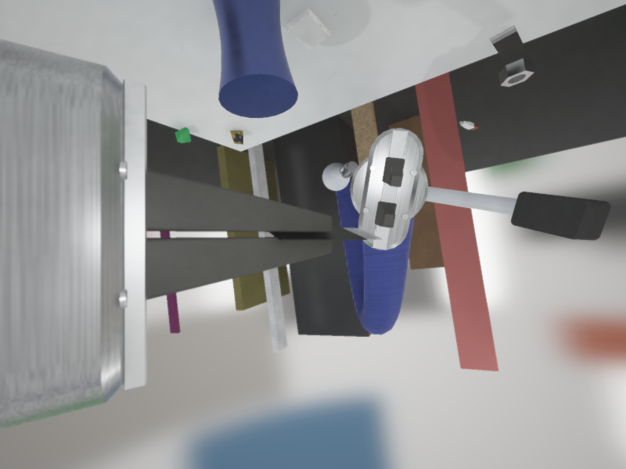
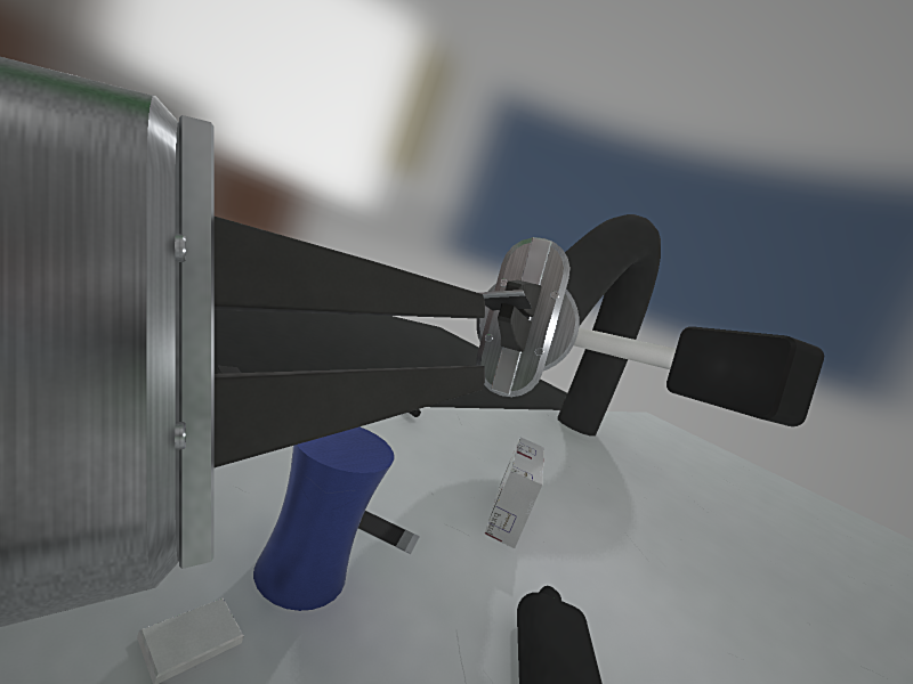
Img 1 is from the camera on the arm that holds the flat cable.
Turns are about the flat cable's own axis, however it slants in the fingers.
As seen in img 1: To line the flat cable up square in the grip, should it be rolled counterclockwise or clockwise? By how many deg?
Counterclockwise, 17 deg
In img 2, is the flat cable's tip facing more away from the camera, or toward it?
Toward
